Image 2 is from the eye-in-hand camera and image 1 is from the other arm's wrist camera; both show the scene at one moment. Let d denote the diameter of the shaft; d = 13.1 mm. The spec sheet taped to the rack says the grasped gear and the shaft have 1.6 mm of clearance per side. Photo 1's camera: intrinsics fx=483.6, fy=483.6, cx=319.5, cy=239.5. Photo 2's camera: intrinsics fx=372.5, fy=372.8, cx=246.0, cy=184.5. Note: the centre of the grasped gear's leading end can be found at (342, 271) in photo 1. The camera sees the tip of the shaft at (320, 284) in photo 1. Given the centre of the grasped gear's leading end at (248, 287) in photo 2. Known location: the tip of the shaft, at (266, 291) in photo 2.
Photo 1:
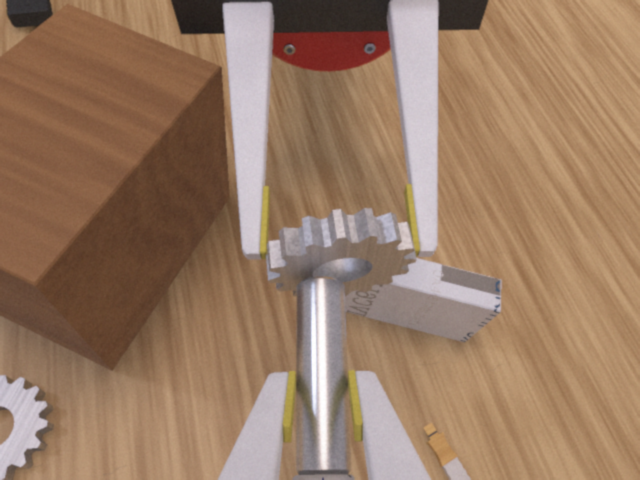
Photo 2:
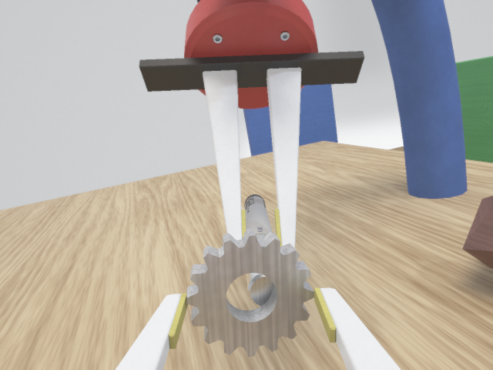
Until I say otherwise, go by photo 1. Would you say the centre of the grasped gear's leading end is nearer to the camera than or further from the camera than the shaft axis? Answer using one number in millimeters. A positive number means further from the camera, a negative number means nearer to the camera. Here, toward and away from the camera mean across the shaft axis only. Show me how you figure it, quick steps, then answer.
Photo 1: leading end at (342, 271), shaft at (320, 284)
Photo 2: leading end at (248, 287), shaft at (266, 291)
Let g be the gap along the axis, d the offset away from photo 1's camera, and s the offset to the right in photo 1
s ≈ 6.1 mm
In photo 1 it looks 3.4 mm out along the axis: 0.93 g - 0.36 d + 0.01 s = 3.4
In photo 2 it looks -2.2 mm out along the axis: 0.43 g + 0.9 d - 0.11 s = -2.2
Solving: g = 2.5 mm, d = -2.9 mm
Answer: -2.9
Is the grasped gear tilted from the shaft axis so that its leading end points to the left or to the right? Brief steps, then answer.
Leading end at (342, 271)
10 mm back along its center line: (337, 238)
If it were straight, that would be at (341, 238)
The difference has a component of 4.1 px to the left
At about 3.59 px/mm, that's 4.1 / 3.59 = 1.1 mm
Its back end leans asin(1.1 / 10) = 6° that way, so its leading end points to the right
Answer: Right
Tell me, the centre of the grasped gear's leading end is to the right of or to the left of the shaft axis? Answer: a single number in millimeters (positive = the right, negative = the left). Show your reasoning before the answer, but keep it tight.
Leading end at (342, 271), shaft at (320, 284)
Gap along the axis ≈ 2.4 mm
Pushed straight on, it lands at (342, 279)
Its miss has a component of 22.6 px to the right
Scale that way ≈ 3.7 px/mm
Offset = 22.6 / 3.7 = 6.1 mm
Answer: 6.1
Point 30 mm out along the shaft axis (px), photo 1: (319, 190)
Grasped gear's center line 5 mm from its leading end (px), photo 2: (250, 294)
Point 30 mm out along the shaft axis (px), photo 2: (273, 342)
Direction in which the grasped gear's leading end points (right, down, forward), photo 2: [-0.12, -0.16, 0.98]
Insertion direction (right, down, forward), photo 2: [-0.01, -0.16, 0.99]
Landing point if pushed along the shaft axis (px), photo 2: (248, 284)
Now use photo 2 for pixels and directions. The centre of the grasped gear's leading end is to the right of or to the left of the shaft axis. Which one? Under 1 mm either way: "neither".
Left
